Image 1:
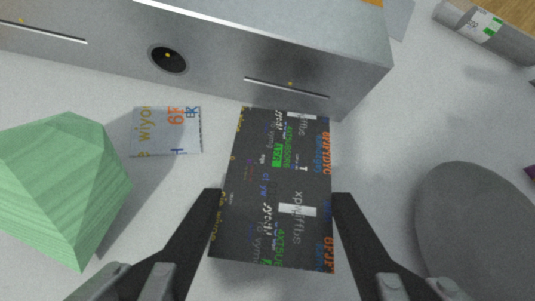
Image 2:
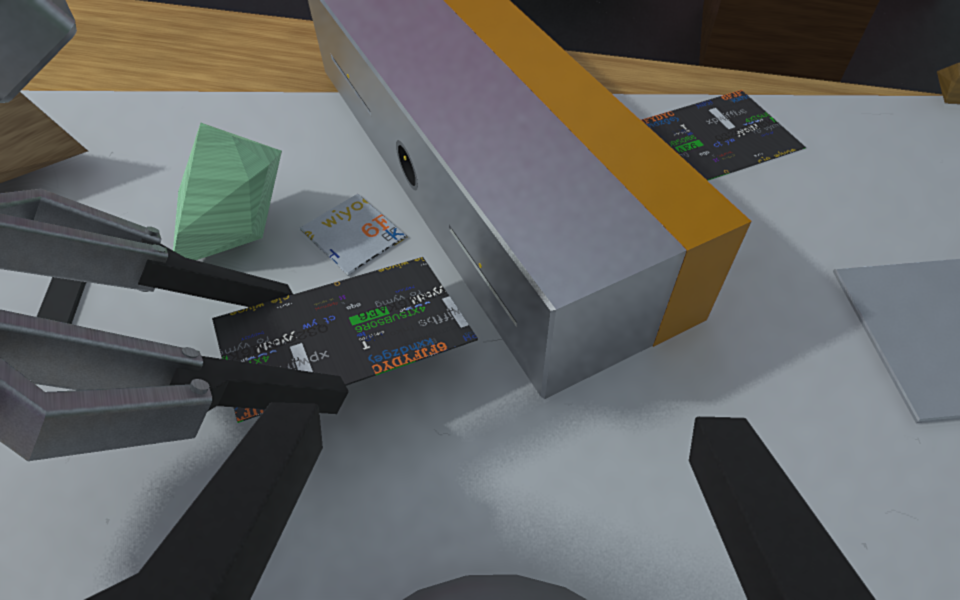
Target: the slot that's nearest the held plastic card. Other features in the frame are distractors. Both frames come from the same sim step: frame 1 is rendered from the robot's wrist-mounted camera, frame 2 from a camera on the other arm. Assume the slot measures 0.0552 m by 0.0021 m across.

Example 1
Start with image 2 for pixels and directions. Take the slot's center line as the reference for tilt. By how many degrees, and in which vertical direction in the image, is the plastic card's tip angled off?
5° down
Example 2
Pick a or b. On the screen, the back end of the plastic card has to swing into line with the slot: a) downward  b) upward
a
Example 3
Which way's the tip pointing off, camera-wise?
Away from the camera.
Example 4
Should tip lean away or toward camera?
toward
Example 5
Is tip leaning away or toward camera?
away
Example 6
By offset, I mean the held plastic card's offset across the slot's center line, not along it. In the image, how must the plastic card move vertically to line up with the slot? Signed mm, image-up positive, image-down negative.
+3 mm
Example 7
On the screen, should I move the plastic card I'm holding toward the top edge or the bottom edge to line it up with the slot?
top
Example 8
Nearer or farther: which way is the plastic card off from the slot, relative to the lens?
Farther
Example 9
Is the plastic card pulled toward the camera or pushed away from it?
pushed
